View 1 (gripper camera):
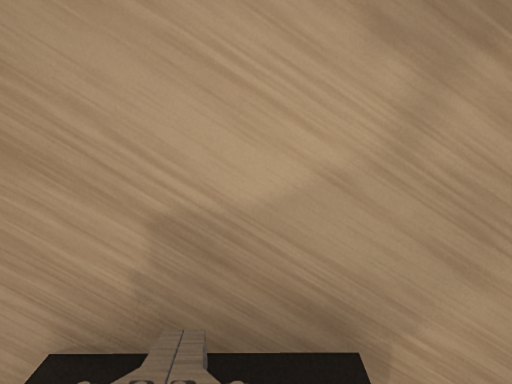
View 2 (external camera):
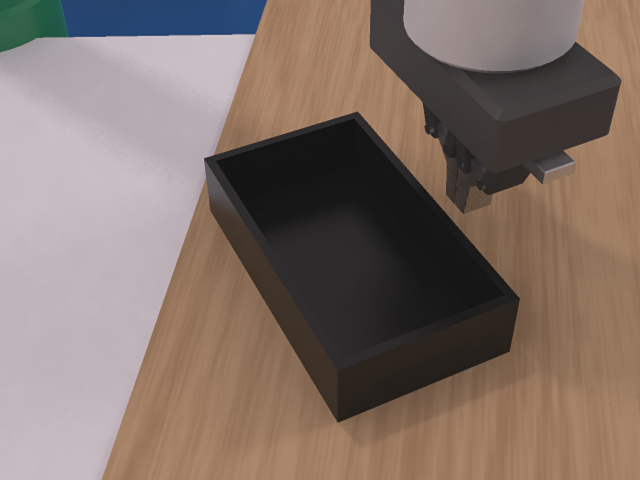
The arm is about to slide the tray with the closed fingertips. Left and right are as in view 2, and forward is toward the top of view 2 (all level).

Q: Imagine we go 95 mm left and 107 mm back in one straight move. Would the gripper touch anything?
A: Yes.
